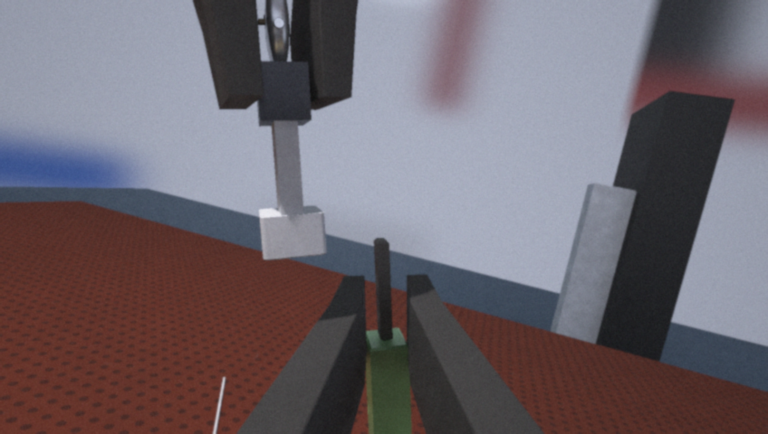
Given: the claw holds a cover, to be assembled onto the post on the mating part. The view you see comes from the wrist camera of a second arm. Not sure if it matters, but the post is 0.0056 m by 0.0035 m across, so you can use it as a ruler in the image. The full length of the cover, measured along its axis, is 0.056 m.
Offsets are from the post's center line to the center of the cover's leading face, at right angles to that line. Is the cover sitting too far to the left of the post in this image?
Yes
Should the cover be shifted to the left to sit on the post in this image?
No
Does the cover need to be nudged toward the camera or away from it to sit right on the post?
Away from it
